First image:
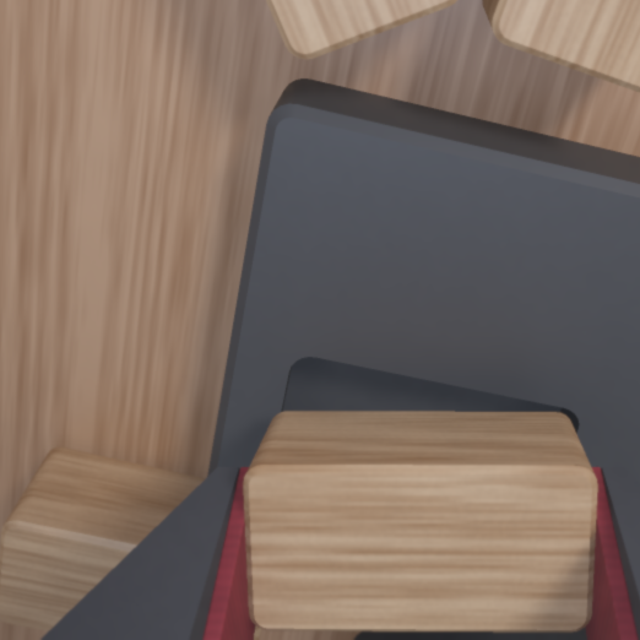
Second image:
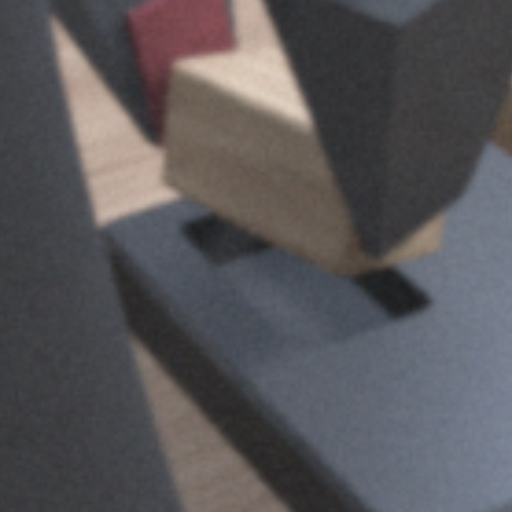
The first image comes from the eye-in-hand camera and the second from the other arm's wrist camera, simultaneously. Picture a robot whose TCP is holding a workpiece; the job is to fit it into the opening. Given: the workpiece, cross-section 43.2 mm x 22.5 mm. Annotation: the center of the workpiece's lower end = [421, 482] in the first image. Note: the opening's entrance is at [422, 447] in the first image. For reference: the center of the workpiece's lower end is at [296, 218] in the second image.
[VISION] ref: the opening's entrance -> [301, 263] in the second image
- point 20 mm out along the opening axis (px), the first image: [423, 536]
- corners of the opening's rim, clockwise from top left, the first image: [293, 352], [584, 412], [539, 531], [267, 480]
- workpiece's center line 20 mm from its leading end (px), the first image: [420, 550]
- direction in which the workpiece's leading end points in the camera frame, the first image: [0.01, -0.21, 0.98]
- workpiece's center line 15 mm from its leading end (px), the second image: [307, 127]
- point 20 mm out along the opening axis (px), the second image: [293, 154]
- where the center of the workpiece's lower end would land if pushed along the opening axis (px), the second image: [299, 263]
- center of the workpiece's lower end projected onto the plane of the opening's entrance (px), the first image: [421, 447]
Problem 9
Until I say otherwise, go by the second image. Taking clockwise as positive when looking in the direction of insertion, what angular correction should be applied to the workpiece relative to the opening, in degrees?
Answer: 13°
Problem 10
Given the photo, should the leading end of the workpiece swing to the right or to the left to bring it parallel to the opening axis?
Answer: right
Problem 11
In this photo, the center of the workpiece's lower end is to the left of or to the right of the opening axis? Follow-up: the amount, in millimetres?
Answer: left, 0.2 mm
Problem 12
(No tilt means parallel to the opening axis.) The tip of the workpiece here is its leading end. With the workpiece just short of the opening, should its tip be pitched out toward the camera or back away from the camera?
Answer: Back away from the camera
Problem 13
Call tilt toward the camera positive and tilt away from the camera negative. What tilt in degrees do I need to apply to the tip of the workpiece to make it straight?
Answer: -10°
